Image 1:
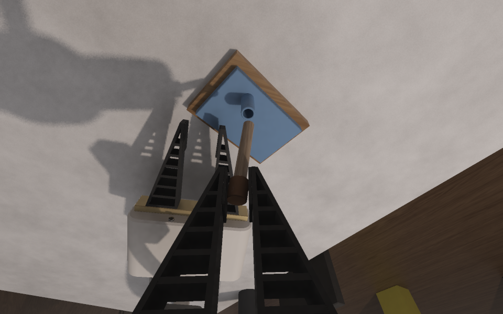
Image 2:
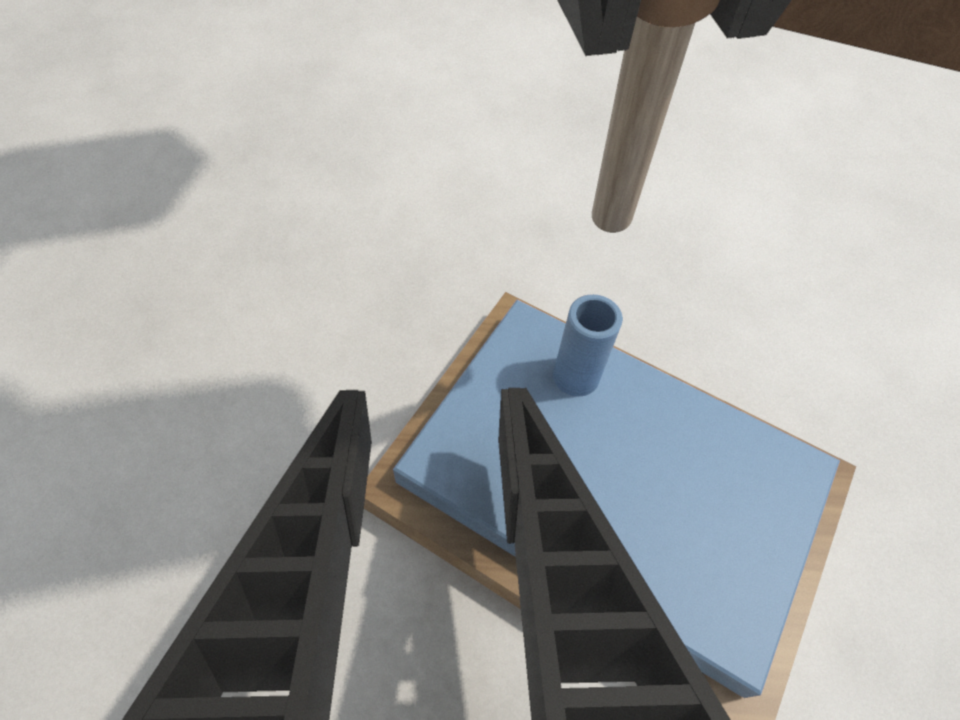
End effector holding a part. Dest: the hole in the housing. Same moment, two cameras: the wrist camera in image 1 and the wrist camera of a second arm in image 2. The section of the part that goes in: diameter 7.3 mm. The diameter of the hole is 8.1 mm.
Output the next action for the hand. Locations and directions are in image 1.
Tilt the part's tail end 8° right and 11° toward the camera, pivoting on its tip. Shift the part 4.8 mm away from the camera. Then slide it straight in.
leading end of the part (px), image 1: (248, 124)
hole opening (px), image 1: (248, 113)
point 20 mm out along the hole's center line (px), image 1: (248, 127)
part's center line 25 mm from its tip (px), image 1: (244, 152)
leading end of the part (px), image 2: (612, 214)
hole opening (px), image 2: (596, 314)
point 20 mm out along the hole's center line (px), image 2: (616, 249)
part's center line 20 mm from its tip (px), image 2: (631, 141)
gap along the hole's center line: 23.8 mm
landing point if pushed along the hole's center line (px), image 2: (588, 296)
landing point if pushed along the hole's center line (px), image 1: (248, 108)
